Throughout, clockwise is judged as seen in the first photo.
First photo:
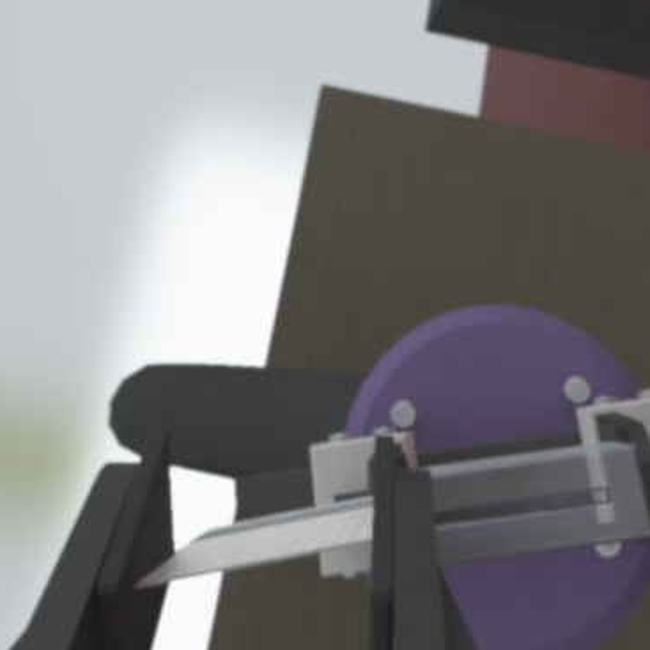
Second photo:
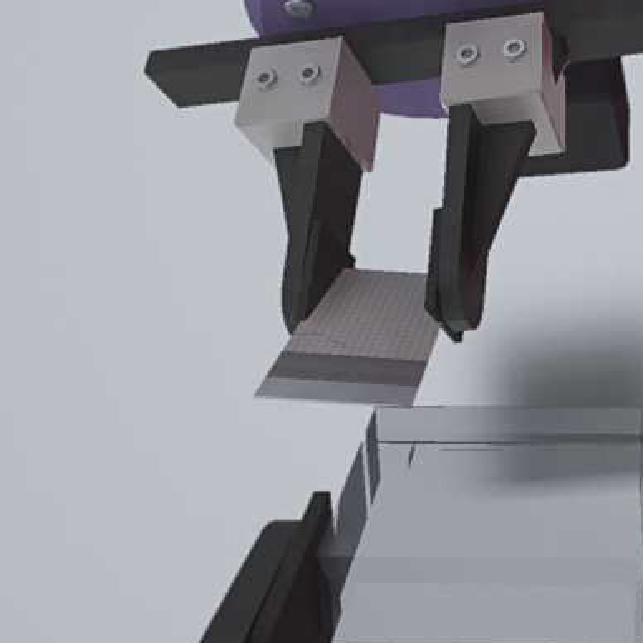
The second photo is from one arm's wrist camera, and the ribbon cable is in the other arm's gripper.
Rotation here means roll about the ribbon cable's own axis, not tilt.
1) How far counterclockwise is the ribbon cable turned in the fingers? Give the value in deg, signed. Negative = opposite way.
12

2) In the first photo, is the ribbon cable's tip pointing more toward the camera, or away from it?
Away

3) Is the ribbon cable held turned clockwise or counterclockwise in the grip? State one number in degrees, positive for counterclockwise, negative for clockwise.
12
